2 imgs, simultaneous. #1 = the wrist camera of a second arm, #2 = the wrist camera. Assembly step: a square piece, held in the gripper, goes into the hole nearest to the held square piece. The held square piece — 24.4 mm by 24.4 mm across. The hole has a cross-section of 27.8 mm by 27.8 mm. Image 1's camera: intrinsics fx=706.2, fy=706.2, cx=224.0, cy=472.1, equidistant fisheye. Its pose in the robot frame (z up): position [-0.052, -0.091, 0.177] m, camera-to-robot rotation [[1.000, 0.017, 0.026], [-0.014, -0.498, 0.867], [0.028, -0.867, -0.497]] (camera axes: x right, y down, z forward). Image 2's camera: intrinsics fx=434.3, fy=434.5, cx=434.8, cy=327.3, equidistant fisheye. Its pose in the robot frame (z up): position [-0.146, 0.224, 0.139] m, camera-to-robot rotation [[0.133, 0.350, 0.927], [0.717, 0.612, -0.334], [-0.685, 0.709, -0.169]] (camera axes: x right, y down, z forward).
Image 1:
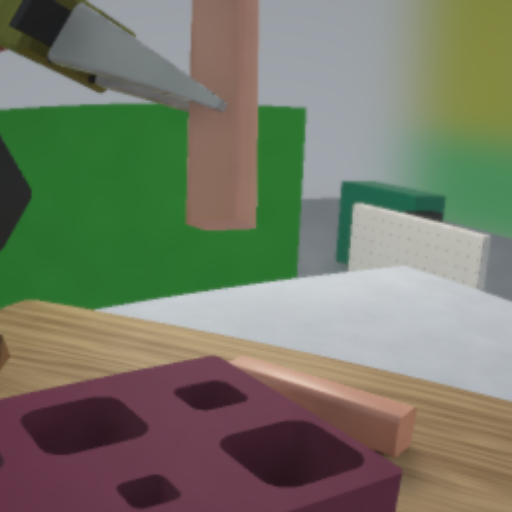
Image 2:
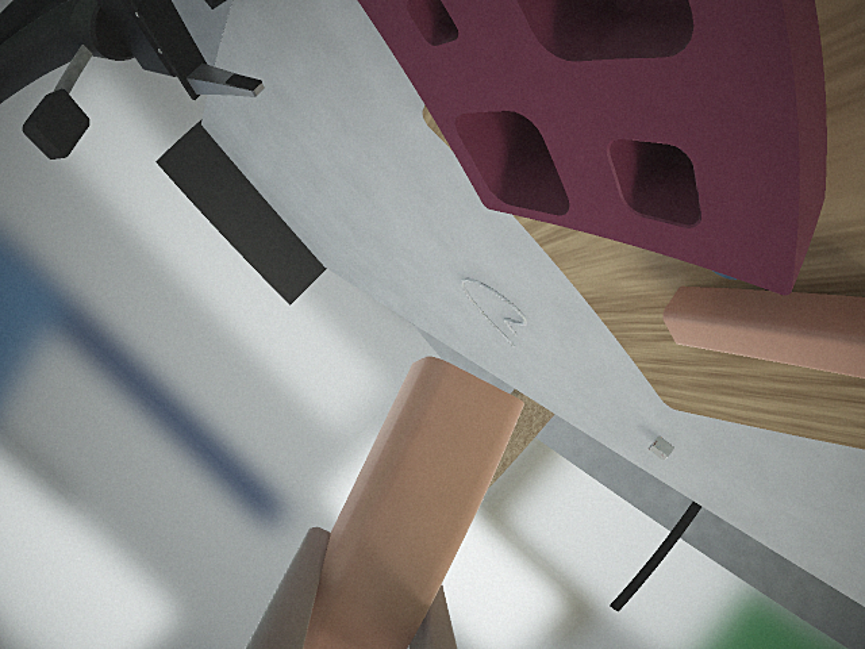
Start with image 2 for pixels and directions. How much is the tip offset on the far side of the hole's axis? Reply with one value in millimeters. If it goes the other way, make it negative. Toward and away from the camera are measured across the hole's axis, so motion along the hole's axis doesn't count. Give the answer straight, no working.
4
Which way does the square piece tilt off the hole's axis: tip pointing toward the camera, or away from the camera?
away
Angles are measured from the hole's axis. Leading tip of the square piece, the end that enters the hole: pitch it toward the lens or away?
Toward the lens
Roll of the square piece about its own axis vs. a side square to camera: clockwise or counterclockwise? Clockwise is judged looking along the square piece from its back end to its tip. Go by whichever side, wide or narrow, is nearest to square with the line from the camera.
clockwise
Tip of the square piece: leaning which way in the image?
Left
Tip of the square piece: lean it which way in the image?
Right
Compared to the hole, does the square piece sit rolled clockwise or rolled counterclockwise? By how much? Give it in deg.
counterclockwise, 35 degrees
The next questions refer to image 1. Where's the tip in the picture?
(221, 225)
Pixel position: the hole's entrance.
(210, 394)
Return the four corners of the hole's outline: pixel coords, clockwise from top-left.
(169, 389), (220, 378), (252, 399), (199, 411)
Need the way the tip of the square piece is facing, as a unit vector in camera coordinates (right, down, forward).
[-0.02, 0.98, 0.19]
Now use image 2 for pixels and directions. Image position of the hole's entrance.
(654, 183)
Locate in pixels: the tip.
(465, 383)
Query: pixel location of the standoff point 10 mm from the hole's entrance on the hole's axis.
(638, 203)
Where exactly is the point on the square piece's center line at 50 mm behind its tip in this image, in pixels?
(373, 575)
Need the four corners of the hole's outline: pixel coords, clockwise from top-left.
(603, 138), (688, 148), (701, 230), (626, 211)
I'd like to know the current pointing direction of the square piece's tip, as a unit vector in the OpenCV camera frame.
[0.42, -0.87, 0.27]
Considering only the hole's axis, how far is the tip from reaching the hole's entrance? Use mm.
79 mm
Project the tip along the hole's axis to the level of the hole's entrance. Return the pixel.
(641, 183)
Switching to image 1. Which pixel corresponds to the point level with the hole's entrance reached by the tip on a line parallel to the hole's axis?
(216, 397)
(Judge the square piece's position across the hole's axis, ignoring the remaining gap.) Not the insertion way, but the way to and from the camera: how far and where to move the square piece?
4 mm farther from the camera
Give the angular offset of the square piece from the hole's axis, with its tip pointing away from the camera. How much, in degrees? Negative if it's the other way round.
-19
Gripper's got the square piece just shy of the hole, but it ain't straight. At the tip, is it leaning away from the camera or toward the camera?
Toward
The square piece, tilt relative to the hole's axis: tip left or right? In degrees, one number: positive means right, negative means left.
0
